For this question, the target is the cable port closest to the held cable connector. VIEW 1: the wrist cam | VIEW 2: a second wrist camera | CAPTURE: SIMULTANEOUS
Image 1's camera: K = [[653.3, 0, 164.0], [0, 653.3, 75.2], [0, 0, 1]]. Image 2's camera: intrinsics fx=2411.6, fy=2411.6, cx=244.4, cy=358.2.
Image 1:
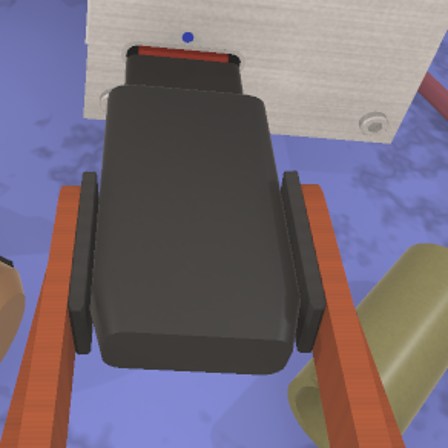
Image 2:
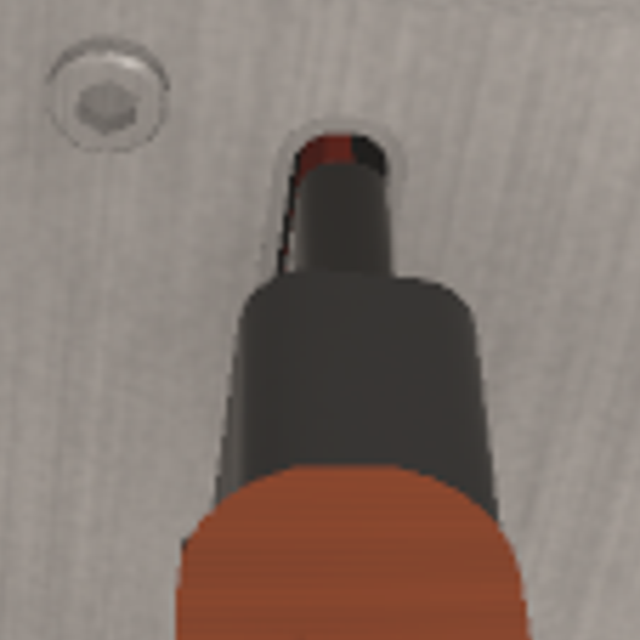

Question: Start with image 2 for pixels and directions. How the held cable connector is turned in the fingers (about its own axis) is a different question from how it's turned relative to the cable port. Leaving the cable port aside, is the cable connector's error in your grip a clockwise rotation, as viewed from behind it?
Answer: Yes

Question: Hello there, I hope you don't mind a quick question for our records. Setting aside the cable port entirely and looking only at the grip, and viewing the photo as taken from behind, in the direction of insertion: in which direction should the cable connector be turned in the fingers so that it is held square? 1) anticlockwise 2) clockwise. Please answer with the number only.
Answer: 1

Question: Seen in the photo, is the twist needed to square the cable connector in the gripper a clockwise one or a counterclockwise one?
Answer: It's a counterclockwise twist.
